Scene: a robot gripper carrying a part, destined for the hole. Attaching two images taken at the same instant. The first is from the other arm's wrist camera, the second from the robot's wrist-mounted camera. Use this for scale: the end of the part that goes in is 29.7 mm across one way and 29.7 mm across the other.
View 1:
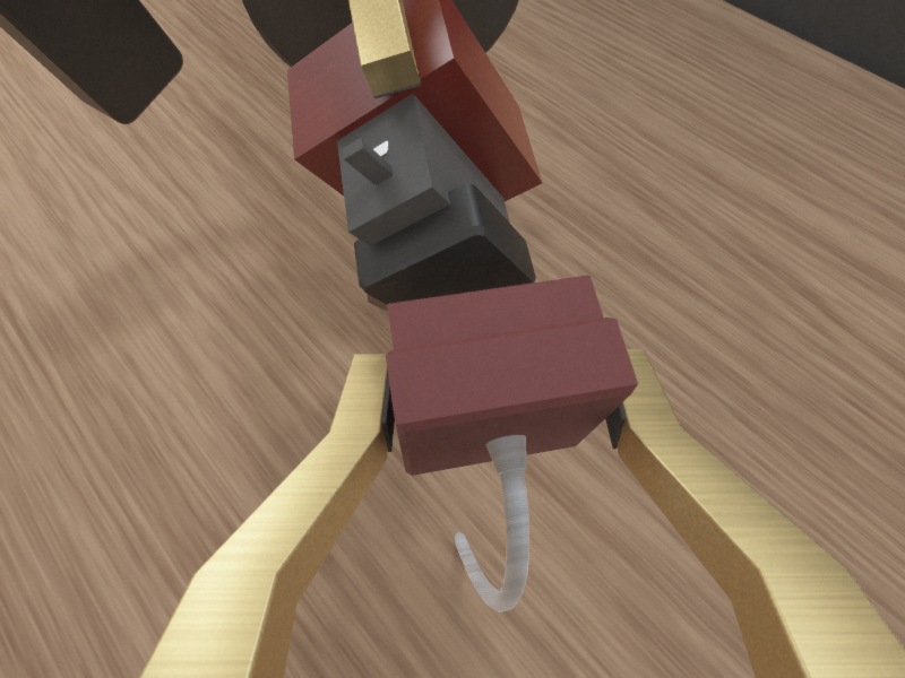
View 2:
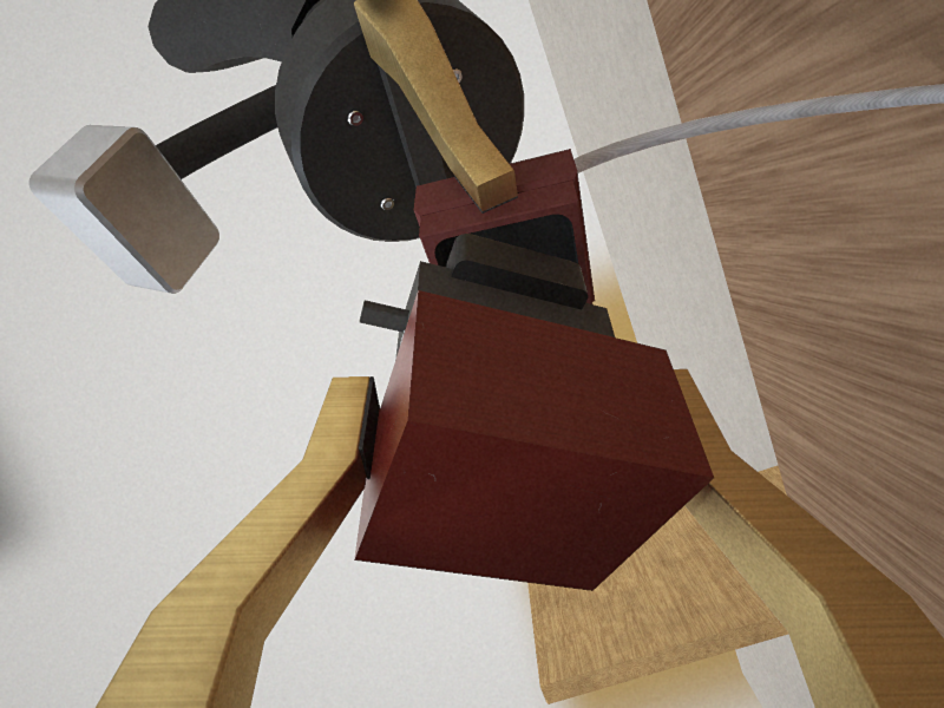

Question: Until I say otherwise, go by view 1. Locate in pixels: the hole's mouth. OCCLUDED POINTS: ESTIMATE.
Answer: (481, 331)
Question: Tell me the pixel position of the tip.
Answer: (452, 287)
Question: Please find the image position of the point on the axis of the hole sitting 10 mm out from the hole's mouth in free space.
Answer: (472, 291)
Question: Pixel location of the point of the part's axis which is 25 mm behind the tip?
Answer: (433, 195)
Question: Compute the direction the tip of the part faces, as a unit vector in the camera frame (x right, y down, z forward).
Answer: [0.18, 0.90, -0.40]
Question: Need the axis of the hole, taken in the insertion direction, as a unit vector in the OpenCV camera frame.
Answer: [0.18, 0.90, -0.39]
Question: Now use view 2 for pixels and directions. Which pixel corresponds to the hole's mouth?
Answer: (513, 282)
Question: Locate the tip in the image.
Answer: (499, 295)
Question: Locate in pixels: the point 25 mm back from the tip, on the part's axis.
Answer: (506, 371)
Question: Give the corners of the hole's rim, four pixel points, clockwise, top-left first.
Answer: (429, 242), (570, 210), (586, 318), (465, 342)
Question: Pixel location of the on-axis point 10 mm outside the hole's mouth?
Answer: (515, 307)
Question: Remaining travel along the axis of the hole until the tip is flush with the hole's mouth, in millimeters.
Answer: 9.9 mm
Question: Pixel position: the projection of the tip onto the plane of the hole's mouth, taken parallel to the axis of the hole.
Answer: (498, 271)
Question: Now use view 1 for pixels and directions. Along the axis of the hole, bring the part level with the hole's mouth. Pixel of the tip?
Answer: (461, 328)
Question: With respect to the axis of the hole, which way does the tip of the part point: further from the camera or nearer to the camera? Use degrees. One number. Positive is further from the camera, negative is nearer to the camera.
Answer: -0.4
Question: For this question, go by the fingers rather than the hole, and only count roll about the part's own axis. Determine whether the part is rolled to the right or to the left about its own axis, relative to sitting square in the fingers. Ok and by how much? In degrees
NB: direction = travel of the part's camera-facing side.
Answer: 19.2° left
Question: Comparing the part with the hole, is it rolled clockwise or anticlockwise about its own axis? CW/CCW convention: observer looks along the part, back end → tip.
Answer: clockwise
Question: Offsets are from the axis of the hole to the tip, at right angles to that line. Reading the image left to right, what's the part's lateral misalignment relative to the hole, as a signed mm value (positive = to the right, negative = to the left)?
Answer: -3.9 mm
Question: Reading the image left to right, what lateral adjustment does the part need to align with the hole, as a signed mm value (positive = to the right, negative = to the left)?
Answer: +3.9 mm
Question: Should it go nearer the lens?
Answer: No
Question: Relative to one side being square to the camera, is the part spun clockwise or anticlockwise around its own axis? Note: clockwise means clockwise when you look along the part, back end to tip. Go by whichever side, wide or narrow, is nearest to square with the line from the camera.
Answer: clockwise
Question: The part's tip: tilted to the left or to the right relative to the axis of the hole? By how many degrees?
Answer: 0.2° left
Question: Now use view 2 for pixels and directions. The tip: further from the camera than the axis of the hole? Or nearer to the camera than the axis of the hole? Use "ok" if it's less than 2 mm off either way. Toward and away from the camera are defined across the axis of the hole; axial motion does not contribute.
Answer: nearer
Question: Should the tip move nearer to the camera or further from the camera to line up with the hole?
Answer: further
